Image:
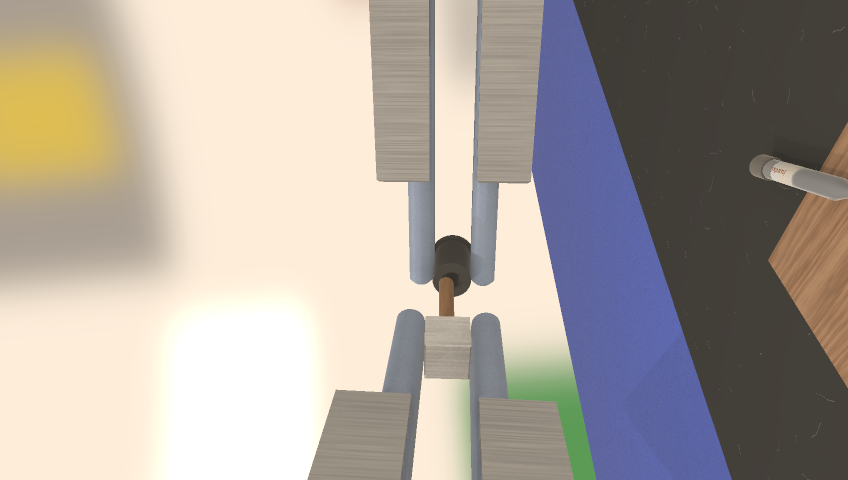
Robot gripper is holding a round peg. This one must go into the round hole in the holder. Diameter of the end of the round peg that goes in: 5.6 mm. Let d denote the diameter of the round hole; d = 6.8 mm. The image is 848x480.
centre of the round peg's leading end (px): (446, 283)
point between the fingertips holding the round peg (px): (447, 337)
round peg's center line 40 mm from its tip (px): (447, 354)
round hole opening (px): (451, 280)
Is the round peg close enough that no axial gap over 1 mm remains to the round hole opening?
yes
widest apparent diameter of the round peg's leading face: 14 px
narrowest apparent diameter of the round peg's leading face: 12 px
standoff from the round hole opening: 0.5 mm
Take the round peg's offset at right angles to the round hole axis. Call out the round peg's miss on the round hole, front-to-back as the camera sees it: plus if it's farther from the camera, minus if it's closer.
+0.9 mm
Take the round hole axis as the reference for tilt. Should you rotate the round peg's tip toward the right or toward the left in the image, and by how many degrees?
Toward the right, 2°
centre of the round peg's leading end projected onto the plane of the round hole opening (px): (446, 282)
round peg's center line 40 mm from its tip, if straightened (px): (442, 343)
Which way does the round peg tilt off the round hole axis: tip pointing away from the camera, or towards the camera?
towards
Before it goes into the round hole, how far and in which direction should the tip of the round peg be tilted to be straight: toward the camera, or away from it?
7° away from the camera
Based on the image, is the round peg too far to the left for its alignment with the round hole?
Yes
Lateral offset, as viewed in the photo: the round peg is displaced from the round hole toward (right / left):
Left
